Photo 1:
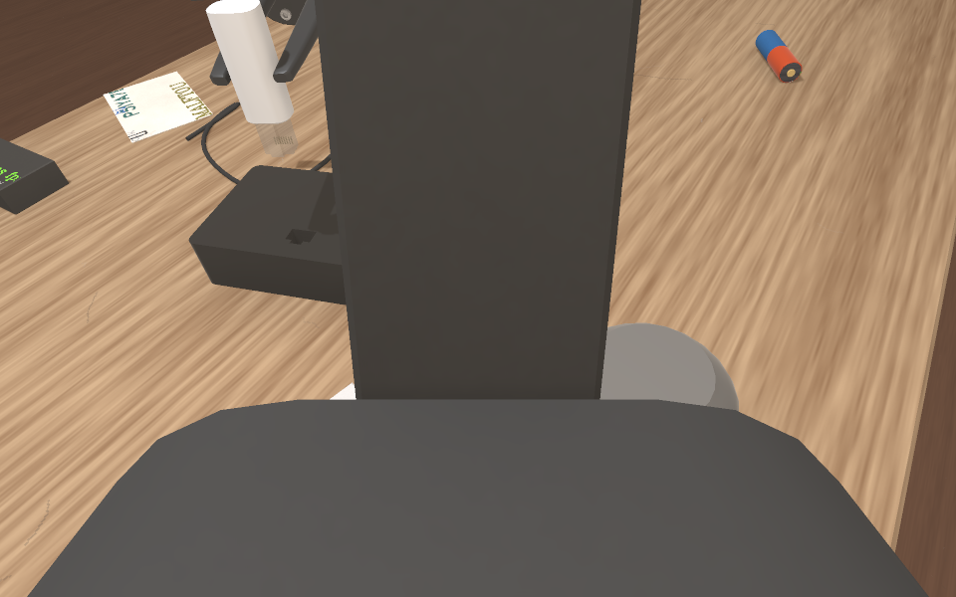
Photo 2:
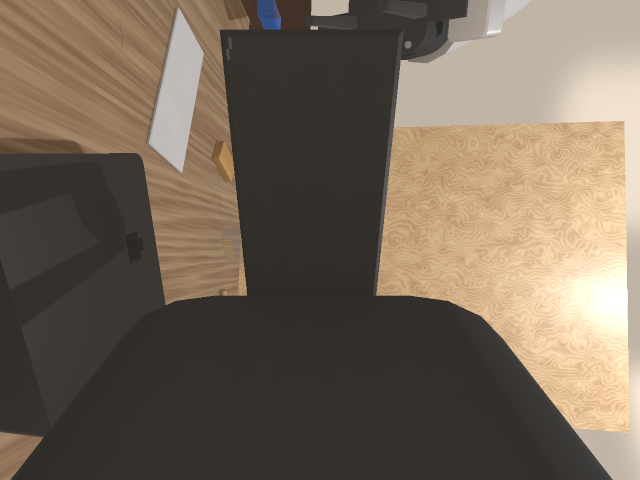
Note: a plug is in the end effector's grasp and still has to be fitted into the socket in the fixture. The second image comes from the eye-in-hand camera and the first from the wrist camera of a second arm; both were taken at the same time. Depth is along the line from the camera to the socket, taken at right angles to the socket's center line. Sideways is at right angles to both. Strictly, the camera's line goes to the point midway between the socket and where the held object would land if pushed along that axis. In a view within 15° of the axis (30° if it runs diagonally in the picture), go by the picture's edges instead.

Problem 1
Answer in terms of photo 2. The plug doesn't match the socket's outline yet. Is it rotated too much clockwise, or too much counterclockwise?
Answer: It's rotated too much counterclockwise.
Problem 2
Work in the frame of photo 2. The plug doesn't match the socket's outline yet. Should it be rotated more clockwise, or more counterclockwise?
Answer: It should be rotated more clockwise.
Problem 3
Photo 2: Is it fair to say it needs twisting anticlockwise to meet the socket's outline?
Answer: No
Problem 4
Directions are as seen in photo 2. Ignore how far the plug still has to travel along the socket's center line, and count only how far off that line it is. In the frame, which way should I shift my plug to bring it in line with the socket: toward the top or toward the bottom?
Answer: bottom
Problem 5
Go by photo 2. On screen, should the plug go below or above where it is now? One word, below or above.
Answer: below
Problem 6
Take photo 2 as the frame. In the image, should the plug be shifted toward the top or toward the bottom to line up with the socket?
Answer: Toward the bottom
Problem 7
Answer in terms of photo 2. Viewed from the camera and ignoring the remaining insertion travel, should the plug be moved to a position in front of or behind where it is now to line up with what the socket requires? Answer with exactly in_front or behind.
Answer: behind
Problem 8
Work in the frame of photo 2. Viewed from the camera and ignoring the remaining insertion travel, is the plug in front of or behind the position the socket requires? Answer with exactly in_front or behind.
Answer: in_front
